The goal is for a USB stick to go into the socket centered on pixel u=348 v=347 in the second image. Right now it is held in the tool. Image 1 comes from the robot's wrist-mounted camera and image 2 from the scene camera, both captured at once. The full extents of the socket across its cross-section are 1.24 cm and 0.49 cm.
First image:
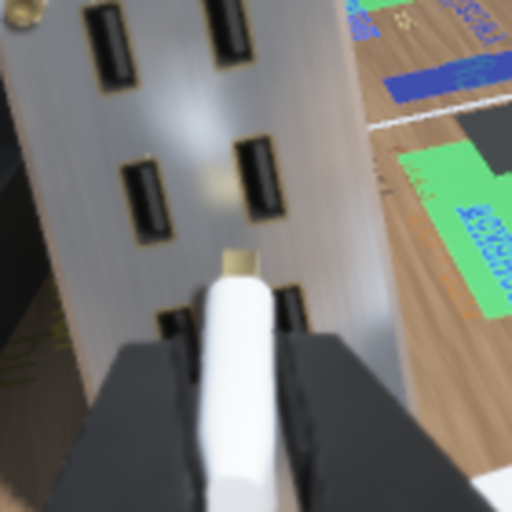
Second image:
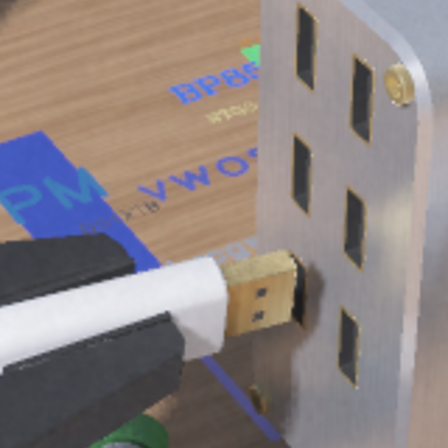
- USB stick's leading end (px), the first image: (241,288)
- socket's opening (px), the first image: (290,325)
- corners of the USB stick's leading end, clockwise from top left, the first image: (223,249), (257,249), (259,327), (226,327)
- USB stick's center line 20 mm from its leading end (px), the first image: (239,366)
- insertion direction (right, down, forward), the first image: [0.03, -0.37, 0.93]
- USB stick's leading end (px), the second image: (288,285)
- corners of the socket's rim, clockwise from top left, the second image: (341,307), (358,325), (355,386), (338,367)
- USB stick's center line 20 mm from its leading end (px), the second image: (166,316)
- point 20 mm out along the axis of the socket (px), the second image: (236,388)
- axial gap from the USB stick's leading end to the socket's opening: 8 mm
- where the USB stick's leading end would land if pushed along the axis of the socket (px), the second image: (332,269)
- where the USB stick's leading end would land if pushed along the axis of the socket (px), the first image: (236,262)
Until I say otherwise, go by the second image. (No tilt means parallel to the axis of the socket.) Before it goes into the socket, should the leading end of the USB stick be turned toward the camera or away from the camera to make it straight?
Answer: away
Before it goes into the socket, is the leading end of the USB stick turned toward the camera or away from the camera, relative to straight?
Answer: toward
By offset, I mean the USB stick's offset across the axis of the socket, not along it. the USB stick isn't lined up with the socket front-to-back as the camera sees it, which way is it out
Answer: forward, toward the camera
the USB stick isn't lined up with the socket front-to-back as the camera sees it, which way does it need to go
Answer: back, away from the camera
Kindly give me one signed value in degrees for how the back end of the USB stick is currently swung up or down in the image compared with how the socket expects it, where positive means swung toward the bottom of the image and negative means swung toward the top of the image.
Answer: -5°
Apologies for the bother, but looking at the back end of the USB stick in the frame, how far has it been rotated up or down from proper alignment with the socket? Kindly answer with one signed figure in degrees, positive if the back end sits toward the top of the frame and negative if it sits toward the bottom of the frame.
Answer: +5°
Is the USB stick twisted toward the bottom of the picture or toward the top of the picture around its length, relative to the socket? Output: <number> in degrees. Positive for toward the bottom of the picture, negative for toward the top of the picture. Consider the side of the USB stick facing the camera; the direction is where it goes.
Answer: 9
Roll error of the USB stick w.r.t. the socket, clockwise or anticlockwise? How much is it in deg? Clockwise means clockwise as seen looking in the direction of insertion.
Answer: 9 degrees clockwise
